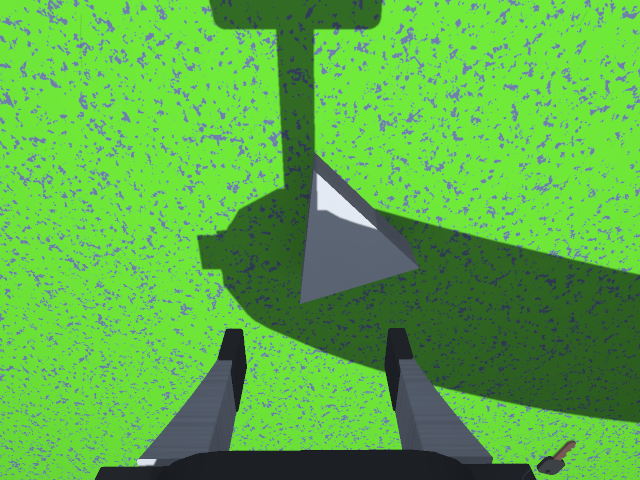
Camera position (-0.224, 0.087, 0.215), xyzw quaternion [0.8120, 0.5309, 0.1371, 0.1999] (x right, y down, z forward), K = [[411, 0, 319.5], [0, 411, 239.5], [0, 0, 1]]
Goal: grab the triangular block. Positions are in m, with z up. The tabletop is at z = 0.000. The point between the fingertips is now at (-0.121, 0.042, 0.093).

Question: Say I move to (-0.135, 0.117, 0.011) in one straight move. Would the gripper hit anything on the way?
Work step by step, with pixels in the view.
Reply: Path of the gripper's tip: (315, 348) to (437, 174)
Height above the table: 0.093 m to 0.011 m
After 0.085 m, a finger hits the triangular block at (345, 199).
Answer: Yes.

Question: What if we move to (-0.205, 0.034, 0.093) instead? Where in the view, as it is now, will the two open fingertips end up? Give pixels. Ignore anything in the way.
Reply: (88, 165) and (268, 165)

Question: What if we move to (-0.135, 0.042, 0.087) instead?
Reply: (229, 311) and (371, 311)

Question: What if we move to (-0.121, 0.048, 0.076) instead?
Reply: (263, 315) and (393, 315)

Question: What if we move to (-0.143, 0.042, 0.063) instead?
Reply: (230, 264) and (358, 263)

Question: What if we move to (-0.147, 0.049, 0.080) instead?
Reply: (234, 270) and (376, 270)

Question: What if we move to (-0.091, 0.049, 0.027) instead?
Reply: (298, 297) and (396, 297)

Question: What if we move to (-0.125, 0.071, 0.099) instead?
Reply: (308, 326) and (460, 326)

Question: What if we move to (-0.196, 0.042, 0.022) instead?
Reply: (190, 129) and (309, 129)
